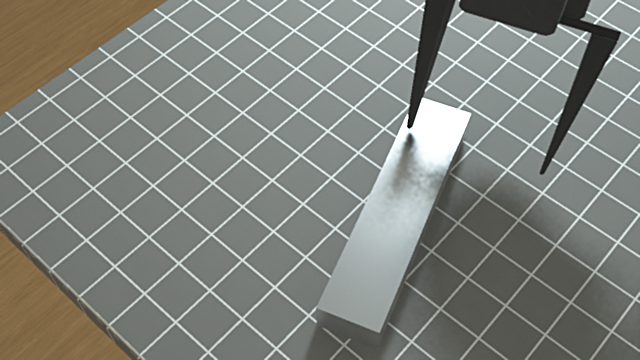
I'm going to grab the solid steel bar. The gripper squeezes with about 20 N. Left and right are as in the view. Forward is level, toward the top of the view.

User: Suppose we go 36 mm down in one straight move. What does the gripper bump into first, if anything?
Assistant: The solid steel bar
